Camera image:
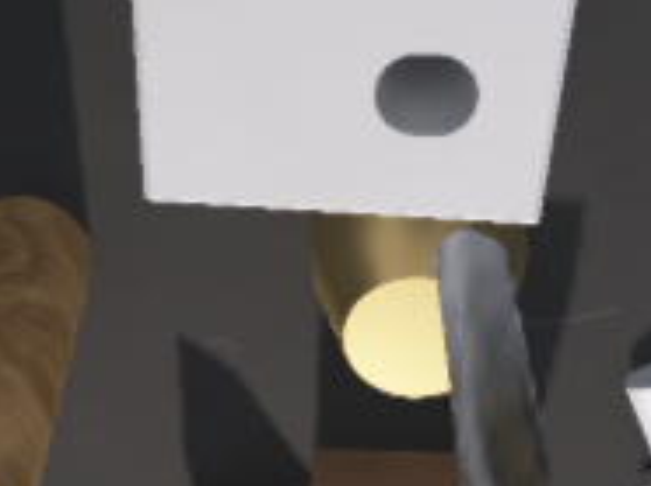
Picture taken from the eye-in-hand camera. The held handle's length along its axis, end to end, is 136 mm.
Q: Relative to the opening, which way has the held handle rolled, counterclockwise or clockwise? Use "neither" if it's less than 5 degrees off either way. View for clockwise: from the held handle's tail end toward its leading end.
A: Clockwise
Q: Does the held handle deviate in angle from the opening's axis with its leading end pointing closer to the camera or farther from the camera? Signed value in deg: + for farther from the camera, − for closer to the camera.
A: 6
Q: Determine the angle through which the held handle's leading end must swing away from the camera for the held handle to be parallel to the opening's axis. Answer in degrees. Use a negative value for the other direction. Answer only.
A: -6
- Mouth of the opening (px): (426, 96)
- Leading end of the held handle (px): (468, 245)
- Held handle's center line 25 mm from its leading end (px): (485, 347)
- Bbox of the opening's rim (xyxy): [374, 53, 478, 136]
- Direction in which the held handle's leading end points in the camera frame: [0.00, -0.64, 0.77]
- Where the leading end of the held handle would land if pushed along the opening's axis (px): (464, 96)
